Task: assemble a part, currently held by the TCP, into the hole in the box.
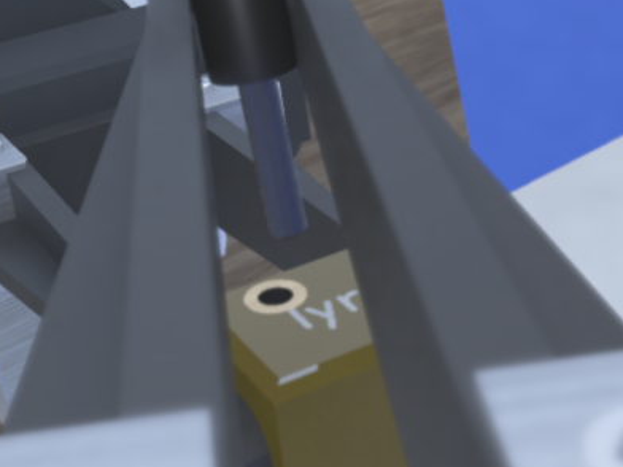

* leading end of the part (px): (289,234)
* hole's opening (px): (275,296)
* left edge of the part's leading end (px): (276,236)
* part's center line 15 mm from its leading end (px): (260,98)
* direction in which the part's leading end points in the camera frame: [0.21, 0.95, 0.25]
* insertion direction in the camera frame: [0.13, 0.93, 0.34]
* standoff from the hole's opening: 15 mm
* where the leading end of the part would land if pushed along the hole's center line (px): (305,357)
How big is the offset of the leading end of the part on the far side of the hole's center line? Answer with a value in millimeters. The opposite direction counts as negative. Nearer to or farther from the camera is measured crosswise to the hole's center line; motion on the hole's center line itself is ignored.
-14
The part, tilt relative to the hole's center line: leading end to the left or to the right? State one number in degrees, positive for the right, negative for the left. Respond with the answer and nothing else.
5
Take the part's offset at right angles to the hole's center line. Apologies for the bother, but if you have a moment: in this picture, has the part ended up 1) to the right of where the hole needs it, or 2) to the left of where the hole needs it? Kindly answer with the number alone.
1
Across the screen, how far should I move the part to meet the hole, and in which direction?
2 mm to the left
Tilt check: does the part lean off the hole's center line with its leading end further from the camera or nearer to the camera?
nearer
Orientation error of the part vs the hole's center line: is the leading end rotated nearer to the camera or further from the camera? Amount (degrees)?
5 degrees nearer
